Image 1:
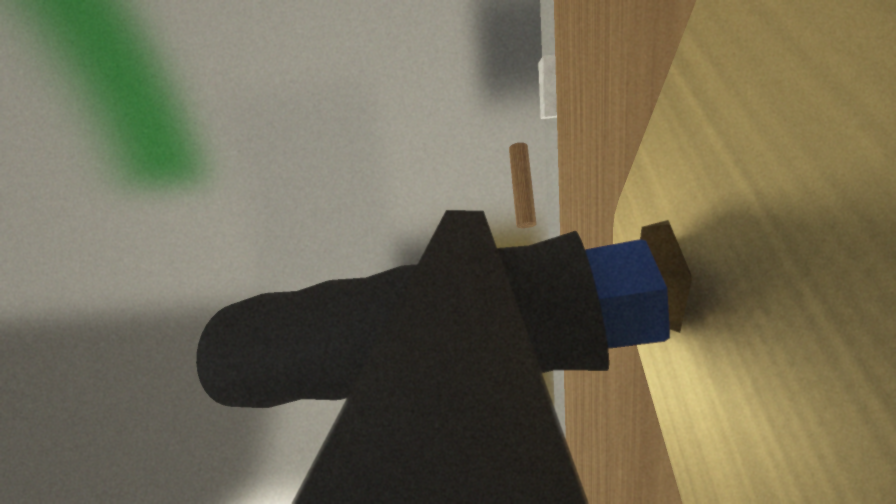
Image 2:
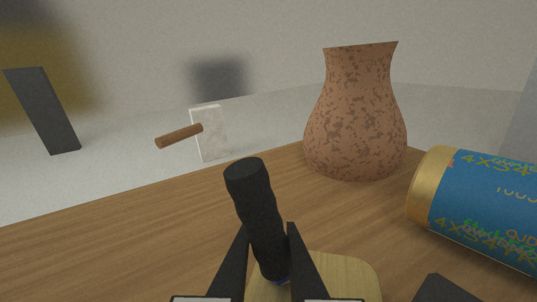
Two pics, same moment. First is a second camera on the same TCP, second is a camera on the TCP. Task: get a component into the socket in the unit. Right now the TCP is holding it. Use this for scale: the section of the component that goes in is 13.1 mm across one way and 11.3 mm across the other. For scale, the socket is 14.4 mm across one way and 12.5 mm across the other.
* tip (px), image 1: (649,288)
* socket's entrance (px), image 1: (659,275)
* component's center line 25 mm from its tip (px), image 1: (447,320)
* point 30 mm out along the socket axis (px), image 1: (413,291)
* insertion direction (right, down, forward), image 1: [0.99, -0.08, -0.12]
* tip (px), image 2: (280,272)
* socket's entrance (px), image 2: (281,271)
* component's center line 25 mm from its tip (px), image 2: (266,234)
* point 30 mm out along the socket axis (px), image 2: (276,224)
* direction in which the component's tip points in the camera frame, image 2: [0.25, 0.88, 0.40]
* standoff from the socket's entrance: 2 mm
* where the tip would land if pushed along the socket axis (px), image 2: (280,275)
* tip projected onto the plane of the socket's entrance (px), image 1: (663,287)

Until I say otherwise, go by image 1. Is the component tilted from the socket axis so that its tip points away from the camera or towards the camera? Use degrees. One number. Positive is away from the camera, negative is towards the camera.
-7

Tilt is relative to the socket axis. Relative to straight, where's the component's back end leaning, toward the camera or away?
It's leaning away from the camera.

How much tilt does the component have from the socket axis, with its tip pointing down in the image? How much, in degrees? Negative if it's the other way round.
-6

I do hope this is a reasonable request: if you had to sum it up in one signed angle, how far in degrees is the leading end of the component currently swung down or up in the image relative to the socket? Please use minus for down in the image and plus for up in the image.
+6°

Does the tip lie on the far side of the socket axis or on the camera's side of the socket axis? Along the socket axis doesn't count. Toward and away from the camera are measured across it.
camera's side

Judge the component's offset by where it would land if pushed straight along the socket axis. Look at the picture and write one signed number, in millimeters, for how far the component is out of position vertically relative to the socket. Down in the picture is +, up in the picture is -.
+1 mm

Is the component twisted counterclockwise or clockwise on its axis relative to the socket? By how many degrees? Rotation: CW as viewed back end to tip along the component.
5 degrees counterclockwise

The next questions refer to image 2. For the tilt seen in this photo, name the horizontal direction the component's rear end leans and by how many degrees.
Left, 10°

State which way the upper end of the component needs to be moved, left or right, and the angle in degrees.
Right, 10 degrees

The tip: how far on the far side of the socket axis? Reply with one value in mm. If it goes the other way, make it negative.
-2

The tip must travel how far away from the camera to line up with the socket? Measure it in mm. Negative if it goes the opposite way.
2
